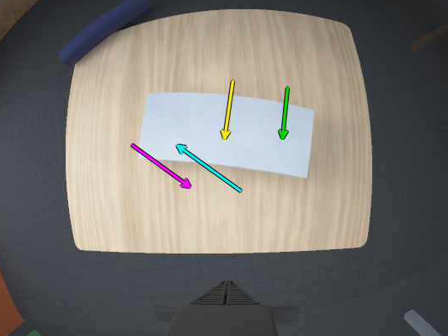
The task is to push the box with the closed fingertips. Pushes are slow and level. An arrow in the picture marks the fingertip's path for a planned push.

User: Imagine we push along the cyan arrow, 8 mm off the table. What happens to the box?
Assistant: It slides, and turns clockwise by about 15° (seen from above).
